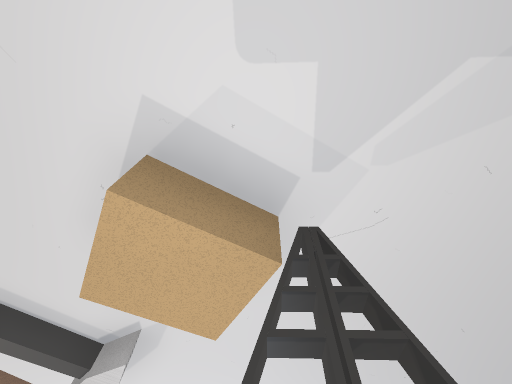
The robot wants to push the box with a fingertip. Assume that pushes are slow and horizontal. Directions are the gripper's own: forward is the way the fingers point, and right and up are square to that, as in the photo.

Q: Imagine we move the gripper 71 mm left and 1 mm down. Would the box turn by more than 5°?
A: Yes.

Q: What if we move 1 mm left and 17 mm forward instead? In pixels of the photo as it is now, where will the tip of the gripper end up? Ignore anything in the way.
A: (301, 215)

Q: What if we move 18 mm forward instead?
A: (302, 214)
